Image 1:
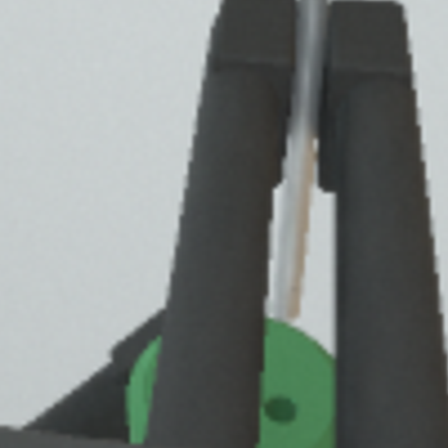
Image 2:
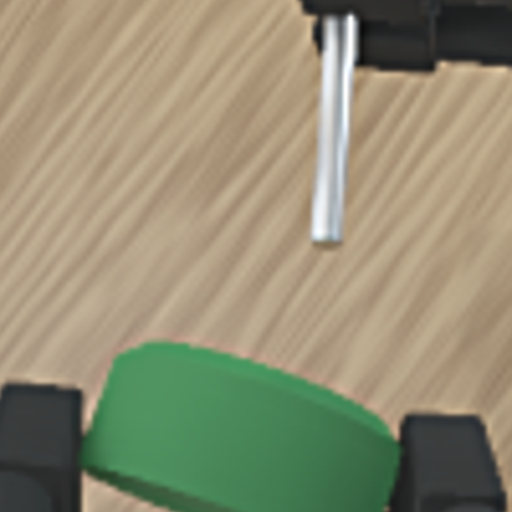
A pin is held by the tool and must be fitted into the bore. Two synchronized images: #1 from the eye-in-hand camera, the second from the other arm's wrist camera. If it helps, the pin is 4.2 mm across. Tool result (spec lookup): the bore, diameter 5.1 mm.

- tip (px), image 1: [285, 314]
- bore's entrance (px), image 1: [281, 408]
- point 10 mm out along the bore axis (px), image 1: [286, 374]
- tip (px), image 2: [326, 245]
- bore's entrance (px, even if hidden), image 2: [301, 412]
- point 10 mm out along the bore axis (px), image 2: [326, 337]
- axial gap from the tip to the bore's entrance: 21 mm
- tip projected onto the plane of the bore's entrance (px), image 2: [272, 402]
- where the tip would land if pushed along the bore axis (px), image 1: [274, 390]

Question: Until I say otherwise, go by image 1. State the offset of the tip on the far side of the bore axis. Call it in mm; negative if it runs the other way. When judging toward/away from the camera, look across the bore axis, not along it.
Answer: 3

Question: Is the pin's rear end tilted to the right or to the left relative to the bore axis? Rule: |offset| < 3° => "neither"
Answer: neither

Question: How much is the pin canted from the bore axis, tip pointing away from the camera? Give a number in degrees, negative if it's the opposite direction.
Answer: -14
